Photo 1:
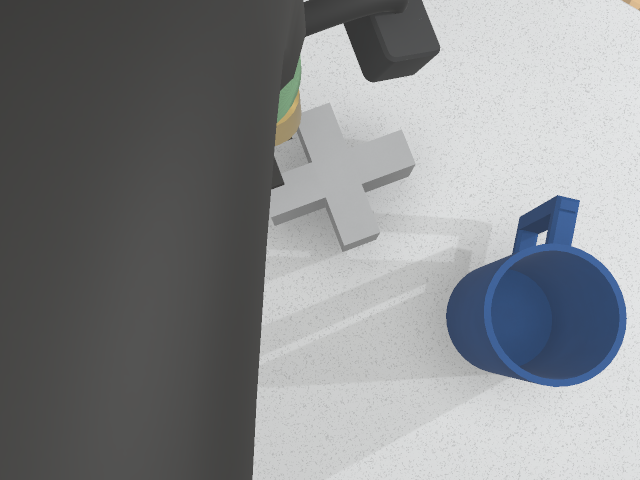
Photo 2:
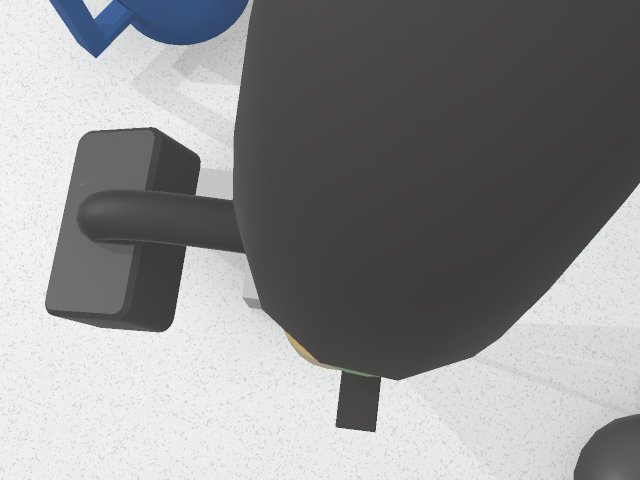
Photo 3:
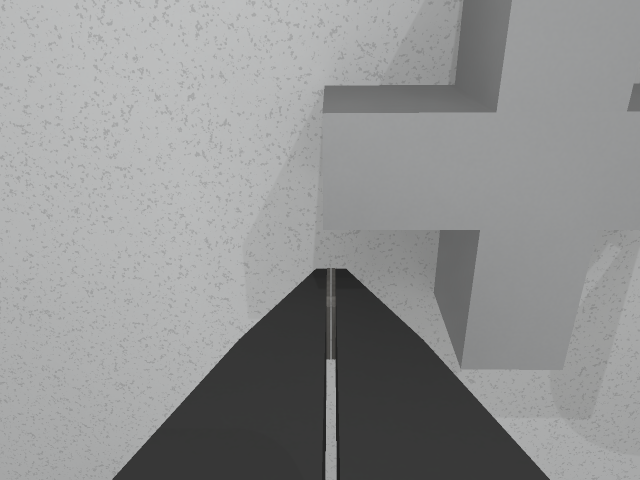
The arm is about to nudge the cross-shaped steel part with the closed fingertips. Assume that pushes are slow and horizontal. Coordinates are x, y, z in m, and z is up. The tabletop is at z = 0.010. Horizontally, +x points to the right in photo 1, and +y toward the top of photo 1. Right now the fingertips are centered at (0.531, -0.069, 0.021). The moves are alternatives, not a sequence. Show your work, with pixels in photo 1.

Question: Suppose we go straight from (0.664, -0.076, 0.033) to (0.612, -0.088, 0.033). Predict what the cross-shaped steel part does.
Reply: Center of mass: (336, 179)
Path: (466, 147) to (383, 166)
The line of the push goes through the center of mass.
That leaves almost no lever to turn it.
Answer: It slides along with almost no turn.

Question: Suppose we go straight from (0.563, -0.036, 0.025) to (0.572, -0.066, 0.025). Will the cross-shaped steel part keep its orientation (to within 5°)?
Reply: Center of mass: (336, 179)
Path: (306, 92) to (319, 136)
Looking along the push, its line passes 0.002 m right of the center of mass.
That leaves almost no lever to turn it.
Answer: Yes.

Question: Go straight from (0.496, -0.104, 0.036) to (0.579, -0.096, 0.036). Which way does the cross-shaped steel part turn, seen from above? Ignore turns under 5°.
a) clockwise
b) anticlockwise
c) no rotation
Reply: Center of mass: (336, 179)
Path: (195, 191) to (330, 179)
Looking along the push, its line passes 0.002 m right of the center of mass.
That leaves almost no lever to turn it.
Answer: c
